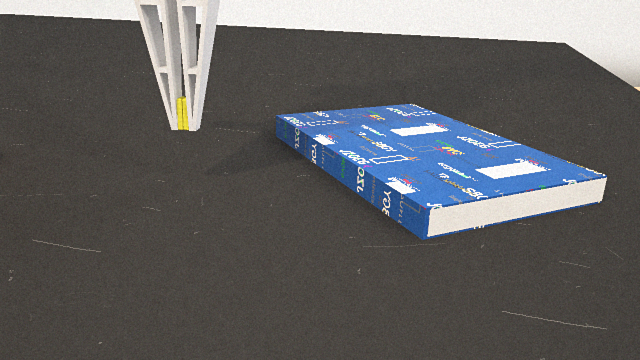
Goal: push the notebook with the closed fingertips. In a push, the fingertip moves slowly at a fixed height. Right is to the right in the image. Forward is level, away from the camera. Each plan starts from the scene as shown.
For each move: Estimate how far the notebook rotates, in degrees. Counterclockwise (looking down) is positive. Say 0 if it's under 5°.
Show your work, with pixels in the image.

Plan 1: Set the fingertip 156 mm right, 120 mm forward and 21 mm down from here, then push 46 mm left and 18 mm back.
Center of mass: (415, 152)
Path: (463, 117) to (397, 123)
Looking along the push, its line passes 60 mm right of the center of mass.
Pushing on the right turns it counterclockwise.
Answer: 14

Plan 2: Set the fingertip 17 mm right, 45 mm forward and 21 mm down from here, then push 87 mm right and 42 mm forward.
Center of mass: (415, 152)
Path: (238, 145) to (391, 129)
Looking along the push, its line passes 47 mm left of the center of mass.
Pushing on the left turns it clockwise.
Answer: -35

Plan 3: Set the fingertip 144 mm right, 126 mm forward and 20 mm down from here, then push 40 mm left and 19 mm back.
Center of mass: (415, 152)
Path: (443, 114) to (388, 119)
Looking along the push, its line passes 66 mm right of the center of mass.
Pushing on the right turns it counterclockwise.
Answer: 14

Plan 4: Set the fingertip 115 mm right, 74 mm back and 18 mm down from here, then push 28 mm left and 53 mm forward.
Center of mass: (415, 152)
Path: (485, 248) to (385, 188)
Looking along the push, its line passes 47 mm left of the center of mass.
Pushing on the left turns it clockwise.
Answer: -13

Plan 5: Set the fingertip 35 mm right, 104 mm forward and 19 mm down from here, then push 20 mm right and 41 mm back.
Center of mass: (415, 152)
Path: (280, 116) to (310, 134)
Looking along the push, its line passes 39 mm right of the center of mass.
Pushing on the right turns it counterclockwise.
Answer: 9
